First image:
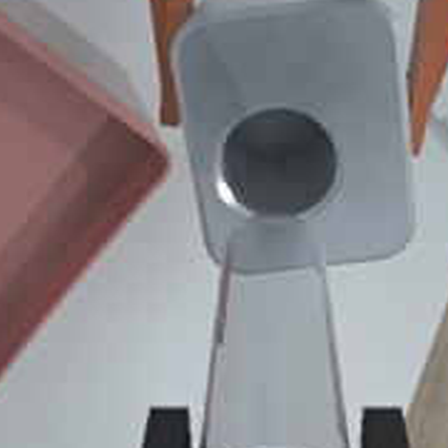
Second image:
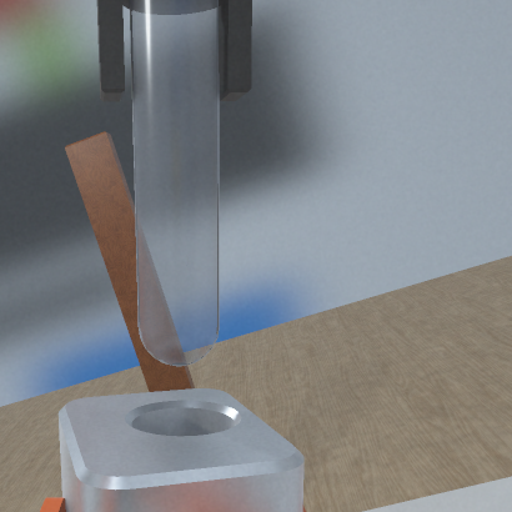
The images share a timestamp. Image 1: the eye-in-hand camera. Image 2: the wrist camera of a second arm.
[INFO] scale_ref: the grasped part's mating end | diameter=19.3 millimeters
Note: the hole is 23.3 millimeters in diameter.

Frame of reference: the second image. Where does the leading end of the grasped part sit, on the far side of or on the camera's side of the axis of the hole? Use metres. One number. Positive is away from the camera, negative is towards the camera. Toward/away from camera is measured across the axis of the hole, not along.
0.0129
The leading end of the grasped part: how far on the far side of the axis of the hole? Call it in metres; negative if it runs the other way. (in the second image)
0.0129
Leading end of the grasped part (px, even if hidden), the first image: [273, 243]
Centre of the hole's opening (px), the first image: [278, 166]
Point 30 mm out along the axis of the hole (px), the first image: [279, 223]
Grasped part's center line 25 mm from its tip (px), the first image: [274, 302]
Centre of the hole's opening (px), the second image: [182, 416]
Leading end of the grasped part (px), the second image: [179, 364]
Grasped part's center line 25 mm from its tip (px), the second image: [177, 260]
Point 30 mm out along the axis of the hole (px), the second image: [181, 283]
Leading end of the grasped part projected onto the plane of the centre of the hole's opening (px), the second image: [179, 400]
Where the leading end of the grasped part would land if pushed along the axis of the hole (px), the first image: [273, 225]
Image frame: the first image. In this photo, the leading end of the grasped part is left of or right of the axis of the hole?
Left
